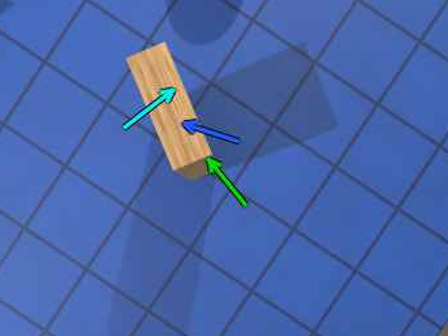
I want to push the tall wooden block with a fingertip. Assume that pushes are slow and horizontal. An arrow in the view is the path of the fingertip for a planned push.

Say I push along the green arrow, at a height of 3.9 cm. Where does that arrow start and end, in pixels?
From (245, 204) to (209, 160)

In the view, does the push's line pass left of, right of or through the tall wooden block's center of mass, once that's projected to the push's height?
Through it

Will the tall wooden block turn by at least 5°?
No
